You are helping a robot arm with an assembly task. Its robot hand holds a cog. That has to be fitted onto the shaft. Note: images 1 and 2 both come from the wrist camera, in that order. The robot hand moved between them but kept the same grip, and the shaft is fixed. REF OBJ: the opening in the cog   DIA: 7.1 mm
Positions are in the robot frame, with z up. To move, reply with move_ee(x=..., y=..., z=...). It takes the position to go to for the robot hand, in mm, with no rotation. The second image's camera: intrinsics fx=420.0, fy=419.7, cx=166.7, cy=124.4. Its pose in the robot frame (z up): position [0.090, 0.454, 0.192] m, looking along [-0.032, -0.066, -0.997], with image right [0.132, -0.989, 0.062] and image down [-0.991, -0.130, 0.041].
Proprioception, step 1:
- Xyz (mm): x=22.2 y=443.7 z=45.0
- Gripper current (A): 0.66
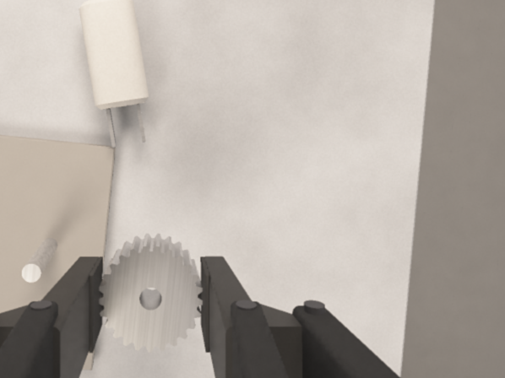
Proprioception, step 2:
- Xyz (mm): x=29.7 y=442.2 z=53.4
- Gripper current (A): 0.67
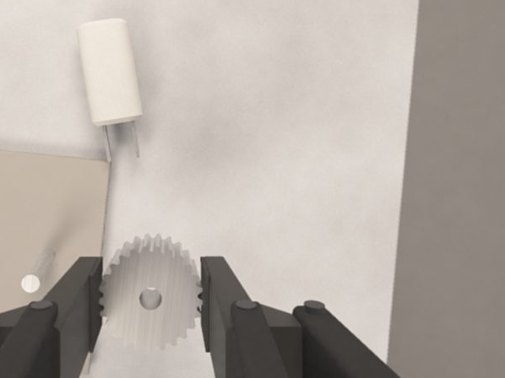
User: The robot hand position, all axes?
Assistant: x=29.7 y=442.2 z=53.4

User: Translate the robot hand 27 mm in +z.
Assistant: move_ee(x=29.7, y=442.2, z=80.4)
